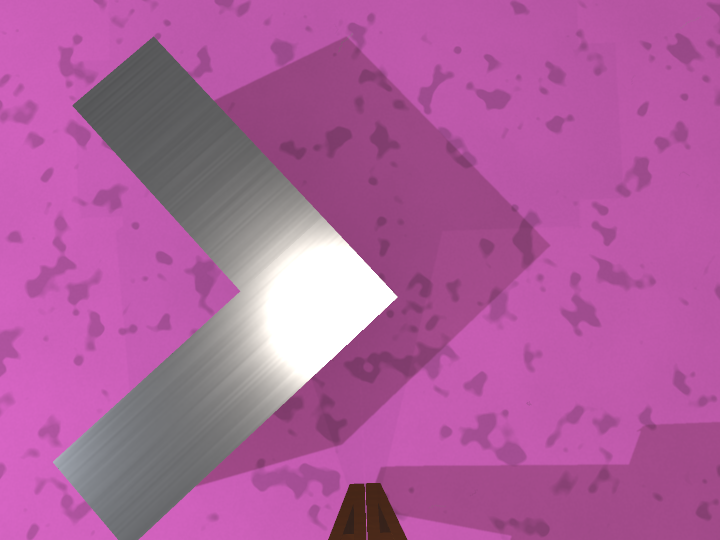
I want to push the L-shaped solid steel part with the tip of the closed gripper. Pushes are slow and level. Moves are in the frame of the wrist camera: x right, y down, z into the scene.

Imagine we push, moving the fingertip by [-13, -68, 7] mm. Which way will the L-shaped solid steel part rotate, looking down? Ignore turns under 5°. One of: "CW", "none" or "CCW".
CCW

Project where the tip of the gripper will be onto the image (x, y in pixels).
[315, 232]

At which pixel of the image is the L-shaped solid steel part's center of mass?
[235, 288]

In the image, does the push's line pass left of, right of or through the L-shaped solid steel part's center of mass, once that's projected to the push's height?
Right of it
